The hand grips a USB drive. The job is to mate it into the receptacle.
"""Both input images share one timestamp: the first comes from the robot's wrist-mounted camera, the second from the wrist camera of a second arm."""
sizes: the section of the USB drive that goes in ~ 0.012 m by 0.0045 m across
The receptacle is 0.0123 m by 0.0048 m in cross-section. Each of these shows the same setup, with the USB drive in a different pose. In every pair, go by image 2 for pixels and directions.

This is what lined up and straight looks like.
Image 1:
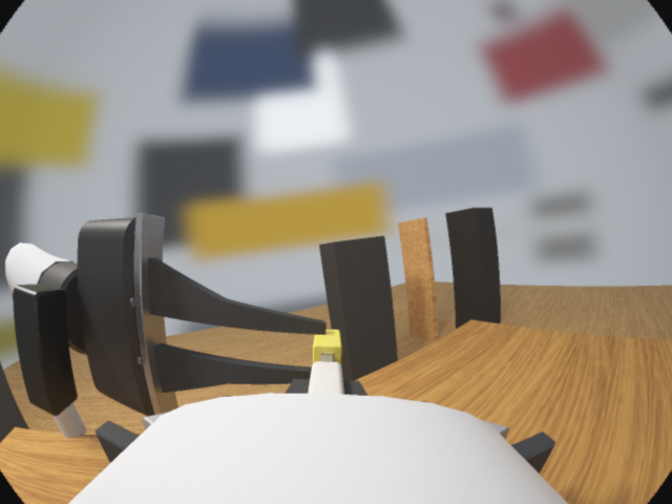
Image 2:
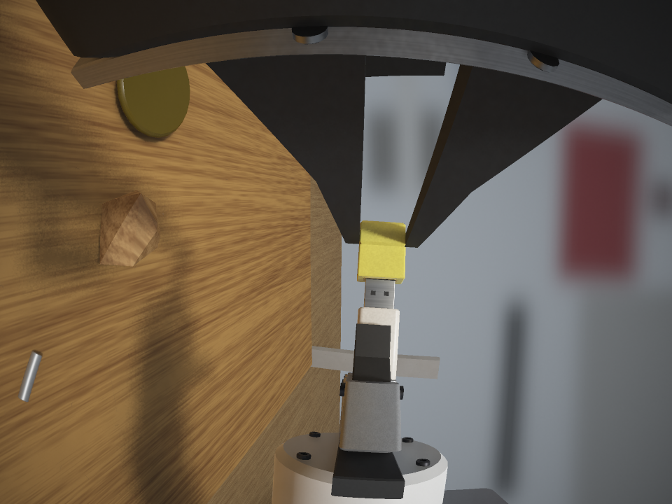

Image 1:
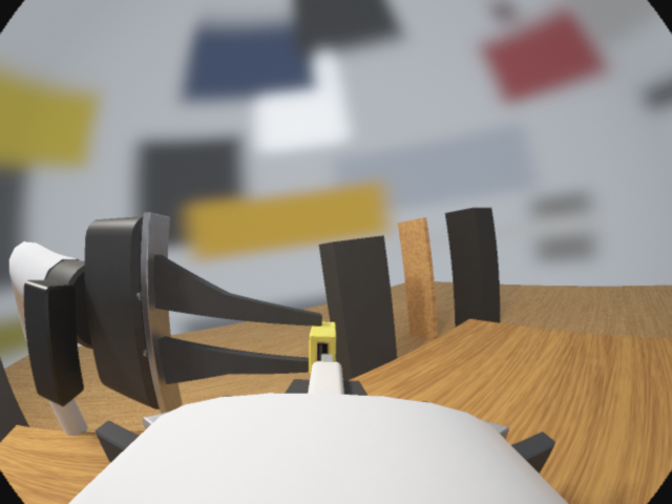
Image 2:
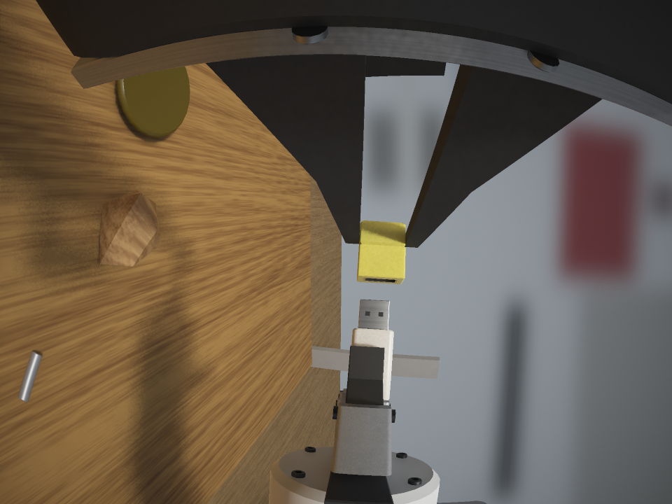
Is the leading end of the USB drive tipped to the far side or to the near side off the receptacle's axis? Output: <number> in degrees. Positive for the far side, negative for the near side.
0

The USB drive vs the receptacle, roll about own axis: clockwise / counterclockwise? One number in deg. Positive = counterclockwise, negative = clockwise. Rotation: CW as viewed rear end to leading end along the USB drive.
0

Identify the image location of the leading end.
[374, 300]

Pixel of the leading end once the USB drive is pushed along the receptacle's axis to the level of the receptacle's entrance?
[375, 281]

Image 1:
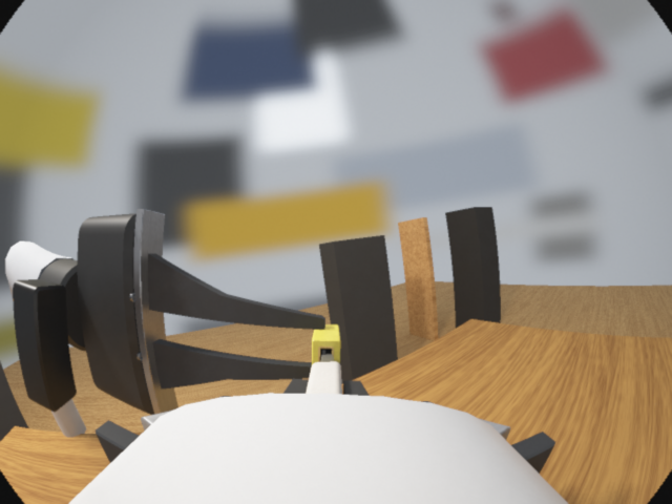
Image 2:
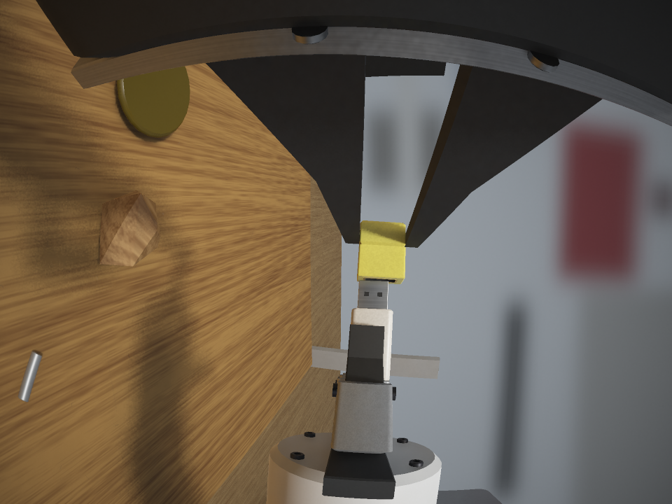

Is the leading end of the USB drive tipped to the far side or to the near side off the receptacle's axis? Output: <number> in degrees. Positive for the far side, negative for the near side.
1

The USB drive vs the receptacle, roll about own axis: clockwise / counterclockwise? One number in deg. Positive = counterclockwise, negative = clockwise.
5

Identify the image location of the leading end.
[373, 281]

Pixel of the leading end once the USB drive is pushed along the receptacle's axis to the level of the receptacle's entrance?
[374, 280]

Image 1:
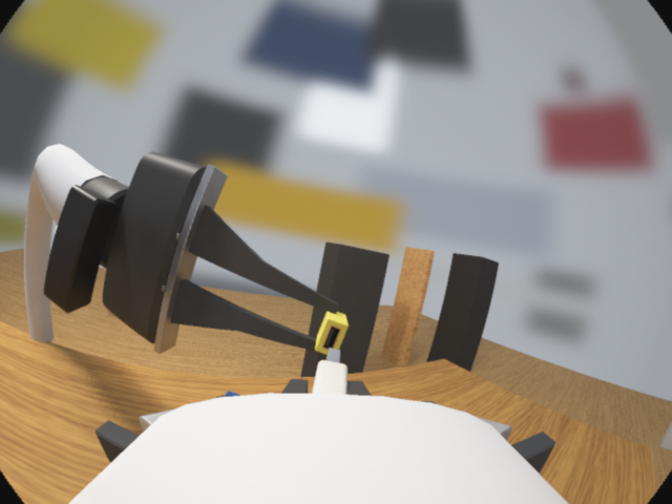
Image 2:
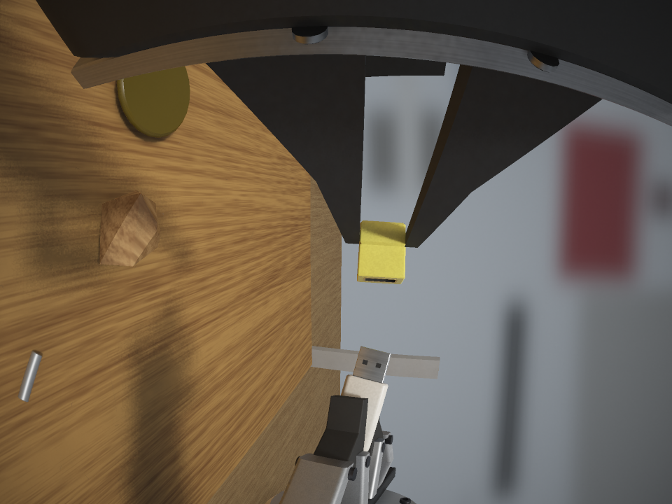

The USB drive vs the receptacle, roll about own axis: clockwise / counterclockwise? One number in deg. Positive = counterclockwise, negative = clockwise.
9

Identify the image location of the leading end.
[376, 350]

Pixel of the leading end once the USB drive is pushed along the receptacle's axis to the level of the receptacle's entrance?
[380, 280]

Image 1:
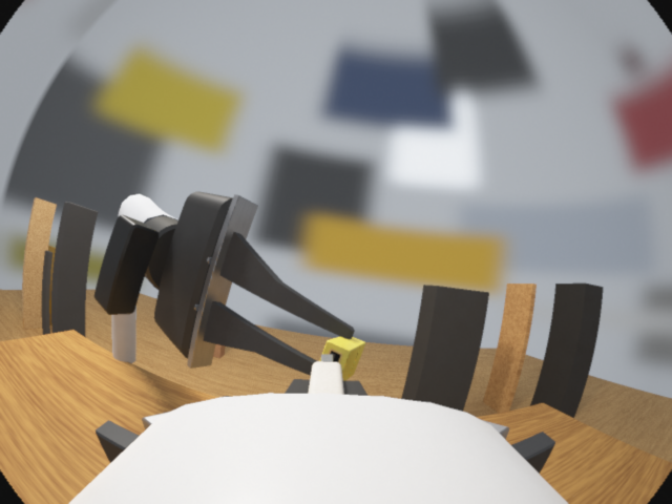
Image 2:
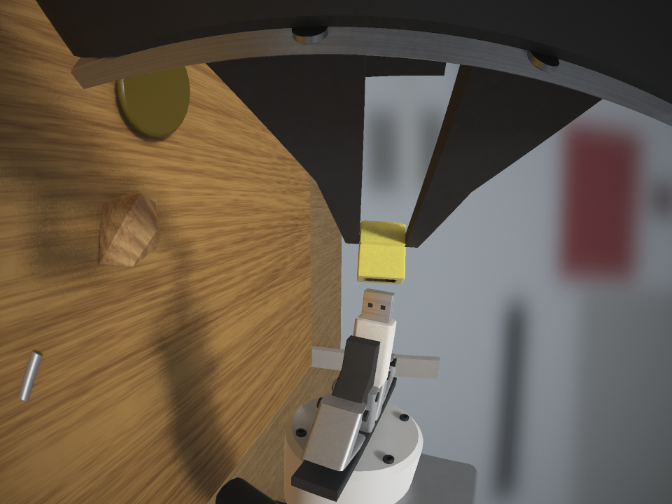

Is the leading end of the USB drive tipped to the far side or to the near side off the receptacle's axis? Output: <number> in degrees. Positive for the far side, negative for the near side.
-26

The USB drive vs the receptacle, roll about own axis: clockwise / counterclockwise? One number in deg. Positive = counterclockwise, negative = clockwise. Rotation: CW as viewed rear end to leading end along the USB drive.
16

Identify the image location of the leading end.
[379, 291]

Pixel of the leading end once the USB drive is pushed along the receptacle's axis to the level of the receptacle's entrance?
[380, 280]
